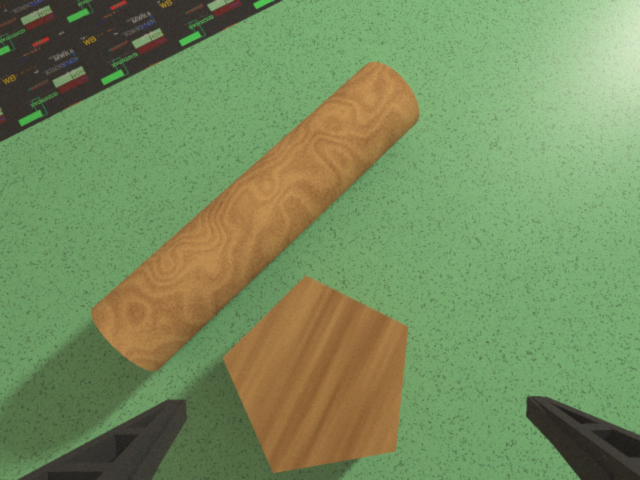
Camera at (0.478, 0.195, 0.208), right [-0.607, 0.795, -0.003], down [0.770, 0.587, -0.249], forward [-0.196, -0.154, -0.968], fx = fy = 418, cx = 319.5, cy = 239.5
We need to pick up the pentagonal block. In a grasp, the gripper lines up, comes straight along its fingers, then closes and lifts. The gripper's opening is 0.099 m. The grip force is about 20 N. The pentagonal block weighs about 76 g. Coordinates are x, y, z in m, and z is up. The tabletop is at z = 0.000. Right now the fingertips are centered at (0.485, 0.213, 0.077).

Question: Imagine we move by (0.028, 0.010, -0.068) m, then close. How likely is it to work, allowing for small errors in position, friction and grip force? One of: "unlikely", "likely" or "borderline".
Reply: unlikely

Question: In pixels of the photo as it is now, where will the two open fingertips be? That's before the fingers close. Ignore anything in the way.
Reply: (209, 457) and (438, 455)

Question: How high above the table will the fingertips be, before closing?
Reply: 0.009 m
